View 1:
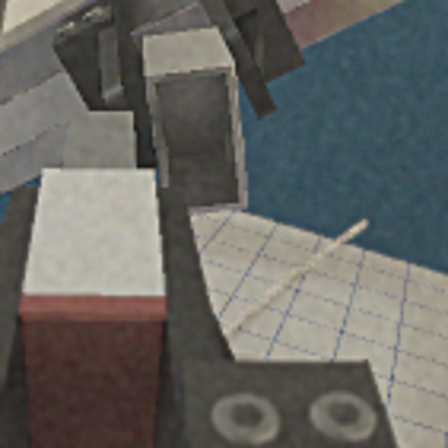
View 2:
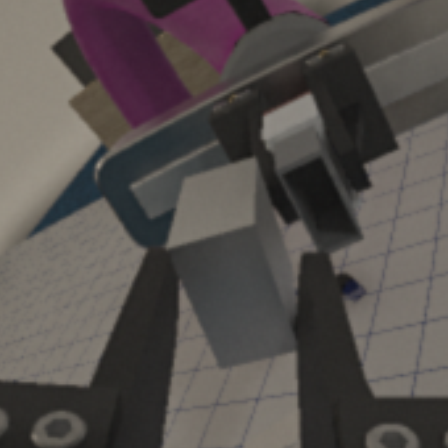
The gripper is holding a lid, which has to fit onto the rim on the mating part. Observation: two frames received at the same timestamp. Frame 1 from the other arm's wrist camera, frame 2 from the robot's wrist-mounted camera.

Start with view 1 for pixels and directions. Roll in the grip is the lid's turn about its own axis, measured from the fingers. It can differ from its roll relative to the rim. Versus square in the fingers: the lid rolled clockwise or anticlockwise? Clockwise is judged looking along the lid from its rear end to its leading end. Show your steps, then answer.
Across its leading end, its midline runs from [155, 149] to [242, 138]
Square in the fingers, that would run from [159, 163] to [238, 125]
So it's rolled about 20° anticlockwise
Answer: Anticlockwise
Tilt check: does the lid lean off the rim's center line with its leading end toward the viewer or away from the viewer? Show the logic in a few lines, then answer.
Leading end at [198, 144]
20 mm back along its center line: [191, 108]
If it were straight, that would be at [188, 98]
The difference has a component of 10.0 px away from the viewer
At about 4.69 px/mm, that's 10.0 / 4.69 = 2.1 mm
Its rear end leans asin(2.1 / 20) = 6° that way, so its leading end points toward the viewer
Answer: Toward
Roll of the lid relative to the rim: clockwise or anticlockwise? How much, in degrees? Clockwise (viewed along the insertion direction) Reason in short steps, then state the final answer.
Across its leading end, its midline runs from [155, 149] to [242, 138]
Matched to the rim, that would run from [154, 142] to [242, 145]
So it's rolled about 10° clockwise
Answer: 10 degrees clockwise
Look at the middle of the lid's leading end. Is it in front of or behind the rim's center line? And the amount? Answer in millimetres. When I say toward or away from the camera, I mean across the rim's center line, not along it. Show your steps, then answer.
View 1: leading end at [198, 144], rim at [101, 170]
View 2: leading end at [240, 223], rim at [321, 205]
Let g be the gap along the axis, d the offset away from view 1's camera, and s the offset to the right in view 1
s ≈ 17.1 mm
In view 1 it looks 5.2 mm out along the axis: 0.48 g - 0.87 d + 0.12 s = 5.2
In view 2 it looks 0.1 mm out along the axis: 0.34 g + 0.93 d + 0.12 s = 0.1
Solving: g = 1.7 mm, d = -2.7 mm
Answer: 2.7 mm in front
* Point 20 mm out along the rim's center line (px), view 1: [102, 121]
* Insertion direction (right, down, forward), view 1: [-0.04, 0.54, -0.84]
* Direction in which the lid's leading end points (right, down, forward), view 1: [-0.07, 0.45, -0.89]
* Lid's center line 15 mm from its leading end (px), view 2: [238, 259]
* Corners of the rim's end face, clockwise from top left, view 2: [275, 170], [321, 149], [364, 238], [320, 258]
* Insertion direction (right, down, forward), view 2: [0.05, -0.46, 0.89]
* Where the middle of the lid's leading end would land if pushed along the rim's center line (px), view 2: [240, 220]
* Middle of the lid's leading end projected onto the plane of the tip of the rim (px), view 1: [199, 148]
